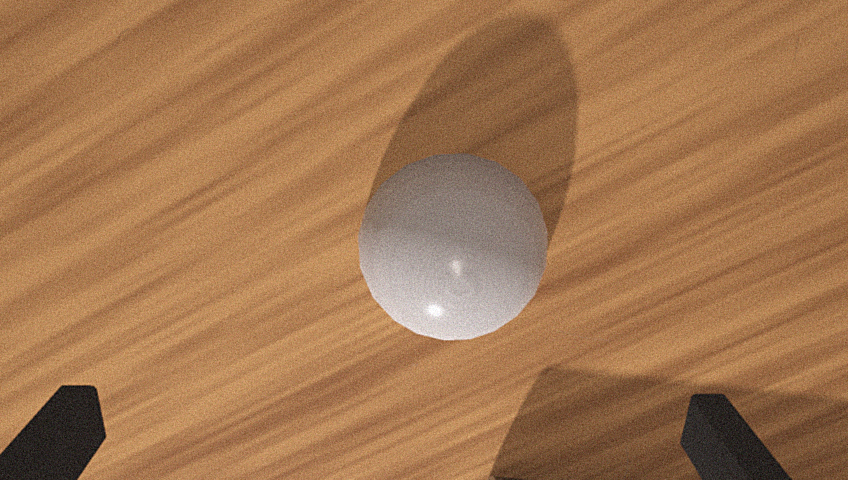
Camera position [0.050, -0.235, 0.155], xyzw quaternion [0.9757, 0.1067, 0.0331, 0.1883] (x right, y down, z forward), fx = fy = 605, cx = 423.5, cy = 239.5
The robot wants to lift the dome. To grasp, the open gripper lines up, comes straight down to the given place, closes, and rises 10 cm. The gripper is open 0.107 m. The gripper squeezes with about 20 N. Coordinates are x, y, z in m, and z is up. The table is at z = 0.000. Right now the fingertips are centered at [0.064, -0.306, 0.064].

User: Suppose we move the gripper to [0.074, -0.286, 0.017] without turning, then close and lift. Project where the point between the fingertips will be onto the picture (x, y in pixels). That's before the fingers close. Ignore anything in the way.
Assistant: [456, 237]

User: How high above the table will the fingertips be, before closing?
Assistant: 0.017 m

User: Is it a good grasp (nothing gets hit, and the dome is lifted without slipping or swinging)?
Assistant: No.

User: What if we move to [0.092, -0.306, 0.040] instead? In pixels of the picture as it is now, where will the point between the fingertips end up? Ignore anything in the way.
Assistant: [520, 369]
